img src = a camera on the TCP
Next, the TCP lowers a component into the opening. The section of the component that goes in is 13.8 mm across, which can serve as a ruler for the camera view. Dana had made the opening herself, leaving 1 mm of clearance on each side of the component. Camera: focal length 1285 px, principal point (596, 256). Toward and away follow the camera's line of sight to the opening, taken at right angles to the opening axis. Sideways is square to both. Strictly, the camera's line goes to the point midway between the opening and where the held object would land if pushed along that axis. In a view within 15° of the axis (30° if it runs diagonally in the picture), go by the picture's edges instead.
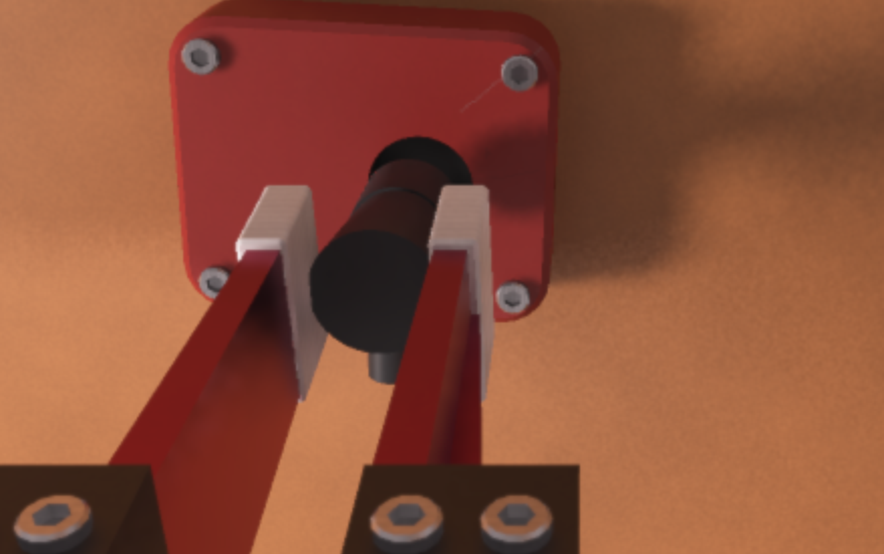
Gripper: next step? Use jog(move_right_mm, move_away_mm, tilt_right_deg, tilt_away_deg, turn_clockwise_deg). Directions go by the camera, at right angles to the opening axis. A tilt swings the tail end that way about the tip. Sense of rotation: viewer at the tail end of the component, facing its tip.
jog(0.4, 0.2, 0, 0, 0)
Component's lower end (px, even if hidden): (411, 203)
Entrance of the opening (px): (420, 186)
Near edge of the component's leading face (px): (426, 163)
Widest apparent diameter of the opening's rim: 106 px
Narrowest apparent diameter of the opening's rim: 97 px
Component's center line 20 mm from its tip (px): (389, 257)
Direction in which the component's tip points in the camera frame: [0.01, -0.39, 0.92]
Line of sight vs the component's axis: 22°
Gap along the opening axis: 8.0 mm
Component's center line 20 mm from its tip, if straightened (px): (390, 257)
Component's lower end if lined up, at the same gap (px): (413, 205)
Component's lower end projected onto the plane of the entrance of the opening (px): (418, 184)
